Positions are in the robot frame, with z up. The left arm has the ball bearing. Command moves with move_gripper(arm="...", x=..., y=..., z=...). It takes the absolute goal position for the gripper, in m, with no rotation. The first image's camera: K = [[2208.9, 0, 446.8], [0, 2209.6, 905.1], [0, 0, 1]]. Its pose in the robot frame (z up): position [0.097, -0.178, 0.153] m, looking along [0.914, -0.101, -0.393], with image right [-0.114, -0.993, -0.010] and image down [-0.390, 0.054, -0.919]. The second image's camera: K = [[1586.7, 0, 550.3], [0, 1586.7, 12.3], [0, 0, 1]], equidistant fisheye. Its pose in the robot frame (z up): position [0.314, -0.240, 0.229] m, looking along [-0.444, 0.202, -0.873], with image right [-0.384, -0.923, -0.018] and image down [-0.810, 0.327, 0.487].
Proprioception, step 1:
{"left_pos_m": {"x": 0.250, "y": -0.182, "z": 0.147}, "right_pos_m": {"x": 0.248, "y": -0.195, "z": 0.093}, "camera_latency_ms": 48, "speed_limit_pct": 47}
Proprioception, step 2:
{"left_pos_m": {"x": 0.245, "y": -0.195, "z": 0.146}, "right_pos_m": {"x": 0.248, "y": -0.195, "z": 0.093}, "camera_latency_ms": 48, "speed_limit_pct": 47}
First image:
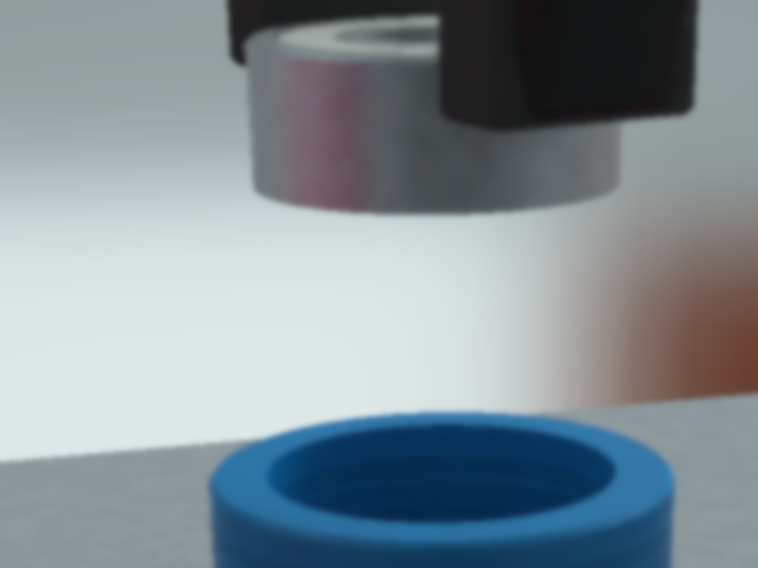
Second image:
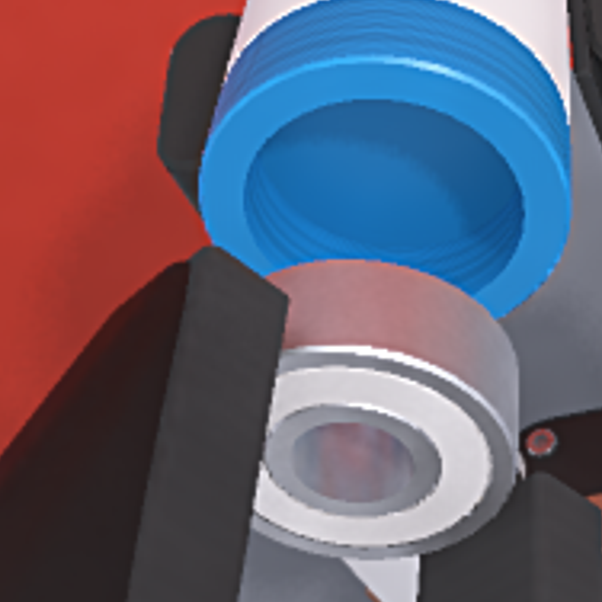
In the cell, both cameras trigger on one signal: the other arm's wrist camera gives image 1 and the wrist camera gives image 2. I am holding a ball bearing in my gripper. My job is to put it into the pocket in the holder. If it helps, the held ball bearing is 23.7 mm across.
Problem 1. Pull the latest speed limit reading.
47%
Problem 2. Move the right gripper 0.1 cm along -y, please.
move_gripper(arm="right", x=0.248, y=-0.196, z=0.093)
